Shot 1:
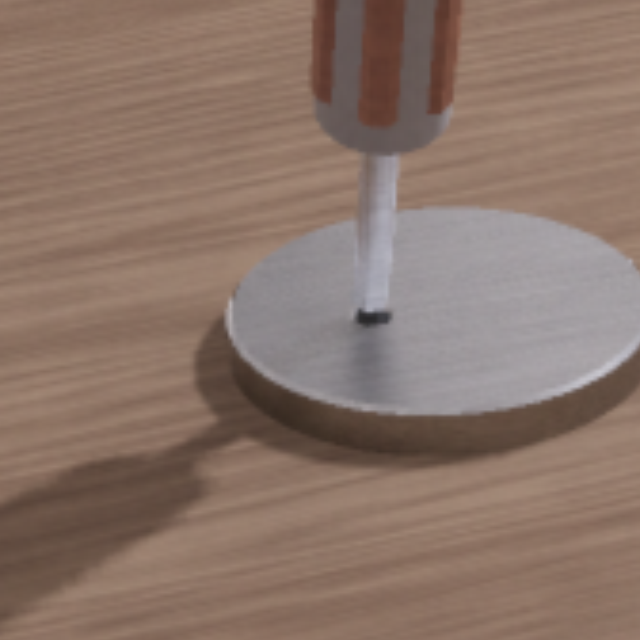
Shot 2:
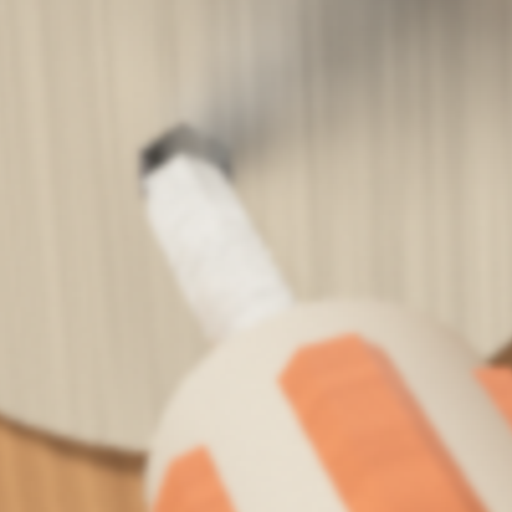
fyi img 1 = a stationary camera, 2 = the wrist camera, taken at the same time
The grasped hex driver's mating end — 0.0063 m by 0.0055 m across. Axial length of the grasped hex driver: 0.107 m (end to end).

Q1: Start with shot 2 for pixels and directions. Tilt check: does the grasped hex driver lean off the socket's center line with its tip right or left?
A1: left

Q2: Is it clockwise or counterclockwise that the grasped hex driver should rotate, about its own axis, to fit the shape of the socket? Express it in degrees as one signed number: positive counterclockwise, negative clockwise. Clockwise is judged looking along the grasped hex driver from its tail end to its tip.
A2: 0.0

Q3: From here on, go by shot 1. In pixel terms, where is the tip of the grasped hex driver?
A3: (370, 301)

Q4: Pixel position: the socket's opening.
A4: (371, 315)

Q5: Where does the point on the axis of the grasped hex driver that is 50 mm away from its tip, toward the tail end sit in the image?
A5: (383, 83)

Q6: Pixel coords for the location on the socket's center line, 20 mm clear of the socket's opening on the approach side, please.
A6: (367, 211)

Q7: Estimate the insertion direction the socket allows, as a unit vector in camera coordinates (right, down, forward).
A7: [0.06, 0.87, 0.49]

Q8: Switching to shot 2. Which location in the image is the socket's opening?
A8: (185, 173)

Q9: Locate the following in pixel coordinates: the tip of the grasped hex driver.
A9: (183, 191)

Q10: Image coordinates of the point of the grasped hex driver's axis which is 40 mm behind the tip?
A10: (314, 436)

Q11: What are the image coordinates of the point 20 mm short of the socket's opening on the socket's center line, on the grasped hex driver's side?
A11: (153, 285)

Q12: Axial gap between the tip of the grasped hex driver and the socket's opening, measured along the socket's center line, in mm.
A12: 2.9 mm

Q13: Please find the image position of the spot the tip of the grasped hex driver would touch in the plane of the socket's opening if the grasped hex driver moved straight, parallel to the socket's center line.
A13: (187, 177)

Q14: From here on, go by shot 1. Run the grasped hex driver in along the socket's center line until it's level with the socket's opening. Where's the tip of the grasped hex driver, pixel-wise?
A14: (370, 316)

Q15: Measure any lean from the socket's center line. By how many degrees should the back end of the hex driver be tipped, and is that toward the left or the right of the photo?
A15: 4.2°, toward the left.

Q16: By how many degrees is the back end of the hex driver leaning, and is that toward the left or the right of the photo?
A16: 4.2°, toward the right.

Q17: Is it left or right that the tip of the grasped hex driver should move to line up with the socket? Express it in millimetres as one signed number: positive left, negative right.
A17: -0.2
